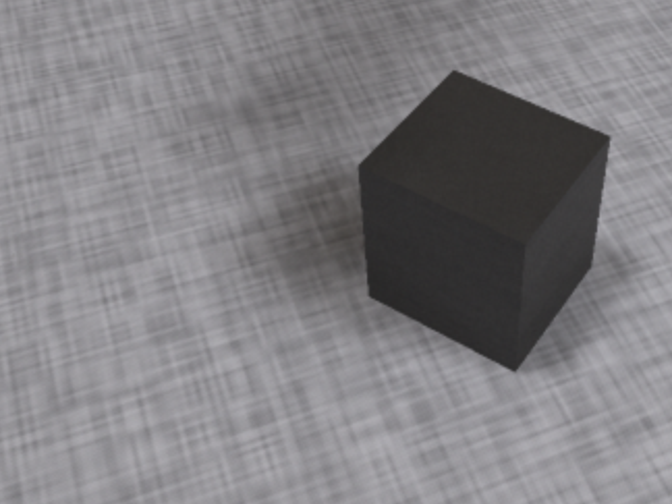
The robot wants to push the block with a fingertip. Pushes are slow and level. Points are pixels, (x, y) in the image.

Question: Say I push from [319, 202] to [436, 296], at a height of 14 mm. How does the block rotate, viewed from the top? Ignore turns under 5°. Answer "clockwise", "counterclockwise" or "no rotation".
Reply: counterclockwise
